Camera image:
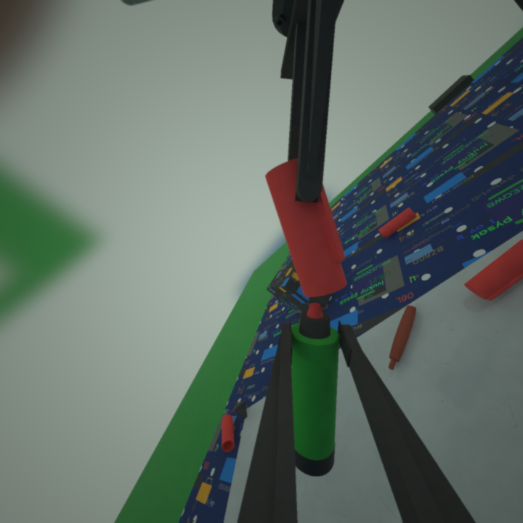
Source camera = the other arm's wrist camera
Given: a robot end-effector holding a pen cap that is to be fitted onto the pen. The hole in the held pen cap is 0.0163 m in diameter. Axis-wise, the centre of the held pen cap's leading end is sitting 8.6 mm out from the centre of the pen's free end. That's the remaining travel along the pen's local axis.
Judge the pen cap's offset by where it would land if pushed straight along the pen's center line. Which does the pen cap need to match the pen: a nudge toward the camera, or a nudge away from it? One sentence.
It needs a nudge away from the camera.
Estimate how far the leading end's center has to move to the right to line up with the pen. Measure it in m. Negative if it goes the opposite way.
-0.0040
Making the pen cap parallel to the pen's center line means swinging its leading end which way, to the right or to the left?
left
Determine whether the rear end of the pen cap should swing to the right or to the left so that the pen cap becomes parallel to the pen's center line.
right
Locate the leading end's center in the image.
[324, 288]
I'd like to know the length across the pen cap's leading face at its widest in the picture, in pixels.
44
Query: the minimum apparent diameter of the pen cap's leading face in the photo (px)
12
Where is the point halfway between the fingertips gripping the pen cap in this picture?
[300, 206]
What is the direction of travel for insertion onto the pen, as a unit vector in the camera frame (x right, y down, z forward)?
[0.01, 0.99, 0.15]
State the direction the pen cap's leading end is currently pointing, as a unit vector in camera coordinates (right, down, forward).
[0.32, 0.94, 0.09]
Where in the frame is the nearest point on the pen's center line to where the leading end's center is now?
[315, 286]
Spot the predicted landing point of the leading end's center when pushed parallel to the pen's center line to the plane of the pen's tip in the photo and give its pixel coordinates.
[324, 306]
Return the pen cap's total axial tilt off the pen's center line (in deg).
18
